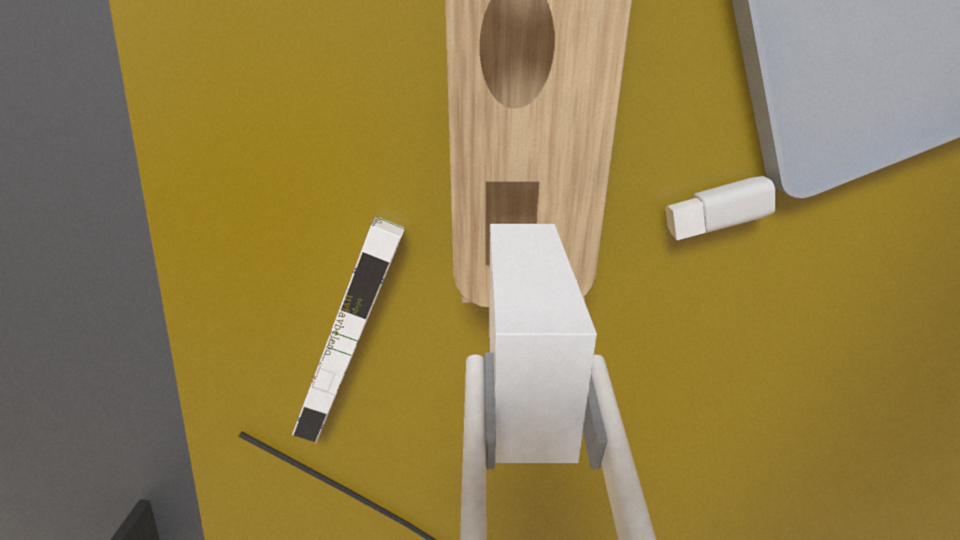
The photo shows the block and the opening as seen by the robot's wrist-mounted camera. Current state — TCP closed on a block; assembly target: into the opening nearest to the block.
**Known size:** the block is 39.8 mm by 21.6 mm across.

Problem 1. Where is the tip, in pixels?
(520, 276)

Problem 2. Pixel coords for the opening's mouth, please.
(511, 226)

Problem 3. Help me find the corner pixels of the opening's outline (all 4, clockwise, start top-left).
(485, 181), (539, 181), (534, 267), (485, 267)

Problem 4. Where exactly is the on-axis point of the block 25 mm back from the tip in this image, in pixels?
(526, 314)

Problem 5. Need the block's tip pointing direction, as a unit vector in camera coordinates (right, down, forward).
[0.00, -0.46, 0.89]

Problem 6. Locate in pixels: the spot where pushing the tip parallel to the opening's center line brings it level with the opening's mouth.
(511, 226)
